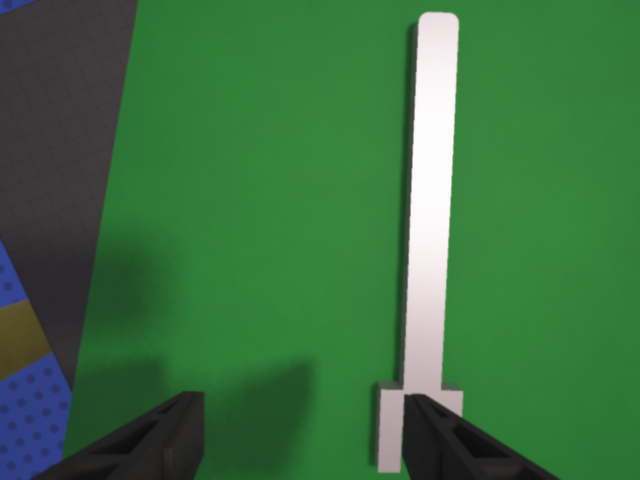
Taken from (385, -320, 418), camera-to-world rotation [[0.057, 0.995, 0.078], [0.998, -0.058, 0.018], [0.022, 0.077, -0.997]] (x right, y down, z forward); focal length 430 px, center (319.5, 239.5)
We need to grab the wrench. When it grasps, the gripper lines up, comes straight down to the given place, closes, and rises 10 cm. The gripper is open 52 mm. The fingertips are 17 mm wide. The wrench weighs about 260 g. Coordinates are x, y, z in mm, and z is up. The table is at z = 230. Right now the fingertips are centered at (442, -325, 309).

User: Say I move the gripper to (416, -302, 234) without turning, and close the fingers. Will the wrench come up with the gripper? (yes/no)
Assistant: no

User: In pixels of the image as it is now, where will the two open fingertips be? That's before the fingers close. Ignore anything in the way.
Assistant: (295, 273) and (415, 276)

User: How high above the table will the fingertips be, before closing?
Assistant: 4 mm
